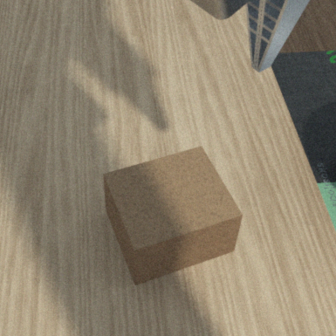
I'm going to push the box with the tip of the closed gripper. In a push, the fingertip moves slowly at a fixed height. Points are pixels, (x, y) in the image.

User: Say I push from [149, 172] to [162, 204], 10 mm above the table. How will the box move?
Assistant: It slides along with almost no turn.
